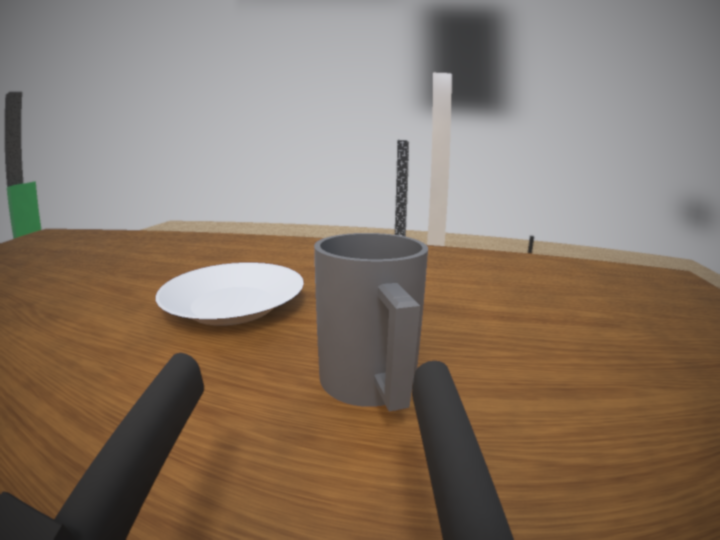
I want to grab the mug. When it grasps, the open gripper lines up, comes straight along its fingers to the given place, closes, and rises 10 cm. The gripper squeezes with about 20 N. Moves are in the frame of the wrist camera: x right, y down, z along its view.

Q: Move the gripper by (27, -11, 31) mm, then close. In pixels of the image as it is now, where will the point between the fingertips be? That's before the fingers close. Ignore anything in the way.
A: (372, 338)

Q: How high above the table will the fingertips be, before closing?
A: 68 mm

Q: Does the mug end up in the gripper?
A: No

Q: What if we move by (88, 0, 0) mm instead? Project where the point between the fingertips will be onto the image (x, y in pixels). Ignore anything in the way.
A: (523, 375)

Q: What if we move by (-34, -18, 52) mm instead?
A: (255, 317)
